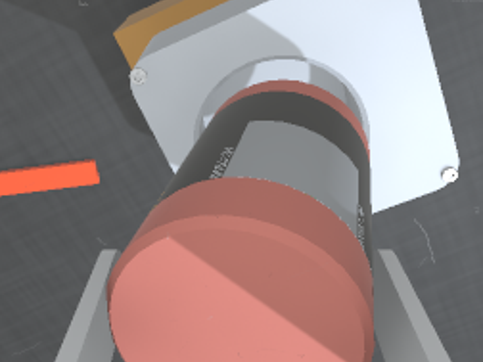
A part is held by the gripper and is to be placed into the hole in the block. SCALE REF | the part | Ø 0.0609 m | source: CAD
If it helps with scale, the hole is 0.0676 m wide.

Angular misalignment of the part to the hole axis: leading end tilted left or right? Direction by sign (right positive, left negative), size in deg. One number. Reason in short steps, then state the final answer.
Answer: Leading end at (284, 160)
50 mm back along its center line: (264, 229)
If it were straight, that would be at (299, 228)
The difference has a component of 34.6 px left
At about 3.46 px/mm, that's 34.6 / 3.46 = 10.0 mm
Its tail end leans asin(10.0 / 50) = 12° that way, so its leading end points right
Answer: +12

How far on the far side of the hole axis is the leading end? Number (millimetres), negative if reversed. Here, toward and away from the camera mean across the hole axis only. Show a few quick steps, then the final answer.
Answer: Leading end at (284, 160), hole at (281, 144)
Gap along the axis ≈ 23.6 mm
Pushed straight in, it lands at (279, 137)
Its miss has a component of 7.5 px towards the camera
Scale that way ≈ 2.31 px/mm
Offset = 7.5 / 2.31 = 3.2 mm
Answer: -3.2
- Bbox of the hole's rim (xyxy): [198, 60, 364, 217]
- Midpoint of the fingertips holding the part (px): (246, 268)
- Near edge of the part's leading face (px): (269, 85)
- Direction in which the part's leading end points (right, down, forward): [0.20, -0.49, 0.85]
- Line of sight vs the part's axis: 25°
